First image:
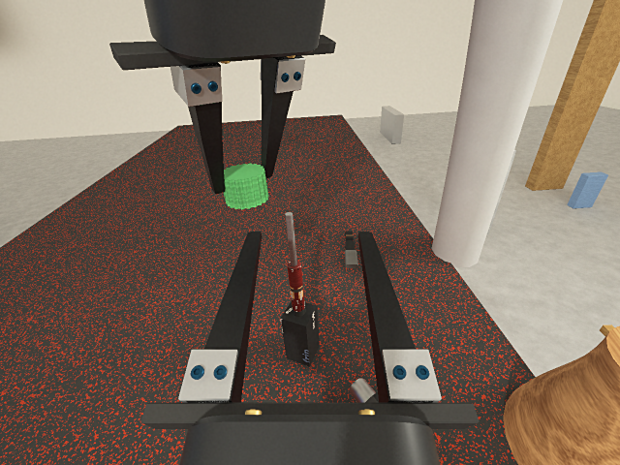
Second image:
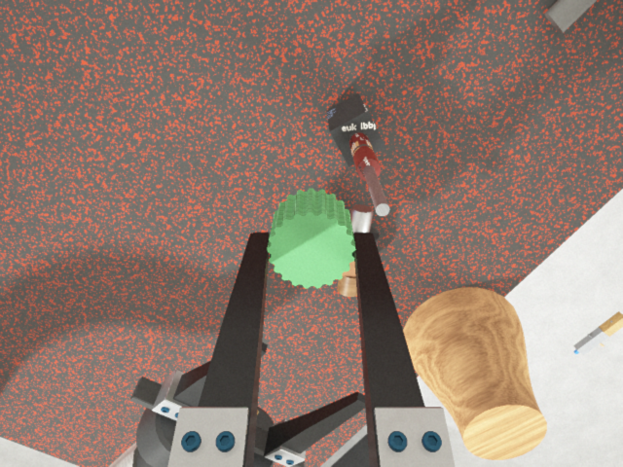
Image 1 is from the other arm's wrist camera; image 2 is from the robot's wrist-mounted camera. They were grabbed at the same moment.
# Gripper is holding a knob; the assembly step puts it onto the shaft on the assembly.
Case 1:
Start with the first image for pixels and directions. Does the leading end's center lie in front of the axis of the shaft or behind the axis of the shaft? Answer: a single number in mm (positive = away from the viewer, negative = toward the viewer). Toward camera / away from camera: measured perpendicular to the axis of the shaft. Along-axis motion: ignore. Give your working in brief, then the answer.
The first image: leading end at (247, 199), shaft at (288, 213)
The second image: leading end at (312, 224), shaft at (382, 209)
Let g be the gap along the axis, d the offset away from the first image's camera, and s the offset to the right in the first image
s ≈ -29.3 mm
In the first image it looks 13.4 mm out along the axis: 0.88 g + 0.48 d + 0.03 s = 13.4
In the second image it looks -3.6 mm out along the axis: 0.44 g - 0.59 d + 0.67 s = -3.6
Solving: g = 22.1 mm, d = -10.7 mm
=> -10.7
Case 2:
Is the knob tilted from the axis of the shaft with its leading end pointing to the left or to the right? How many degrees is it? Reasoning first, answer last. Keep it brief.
Leading end at (247, 199)
20 mm back along its center line: (242, 172)
If it were straight, that would be at (242, 172)
The difference has a component of 0.4 px to the left
At about 1.49 px/mm, that's 0.4 / 1.49 = 0.3 mm
Its back end leans asin(0.3 / 20) = 1° that way, so its leading end points to the right
=> right, 1 degree
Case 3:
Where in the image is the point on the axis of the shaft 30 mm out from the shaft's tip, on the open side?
(285, 178)
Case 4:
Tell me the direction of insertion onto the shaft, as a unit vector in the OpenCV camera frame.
[0.05, 0.84, 0.54]
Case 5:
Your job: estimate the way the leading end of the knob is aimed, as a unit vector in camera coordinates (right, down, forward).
[0.06, 0.84, 0.55]
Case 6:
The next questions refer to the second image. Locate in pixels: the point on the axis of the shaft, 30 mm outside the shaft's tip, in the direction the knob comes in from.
(394, 243)
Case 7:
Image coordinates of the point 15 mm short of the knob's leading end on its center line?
(311, 243)
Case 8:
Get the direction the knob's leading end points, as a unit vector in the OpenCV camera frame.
[0.02, -0.46, 0.89]
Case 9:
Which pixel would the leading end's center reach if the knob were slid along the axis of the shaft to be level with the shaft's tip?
(312, 202)
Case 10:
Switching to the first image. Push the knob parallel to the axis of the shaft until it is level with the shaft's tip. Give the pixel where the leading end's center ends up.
(252, 225)
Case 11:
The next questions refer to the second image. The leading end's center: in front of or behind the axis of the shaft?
in front
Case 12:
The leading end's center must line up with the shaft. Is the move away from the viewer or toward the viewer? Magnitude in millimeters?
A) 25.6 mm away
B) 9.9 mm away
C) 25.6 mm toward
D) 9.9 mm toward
B
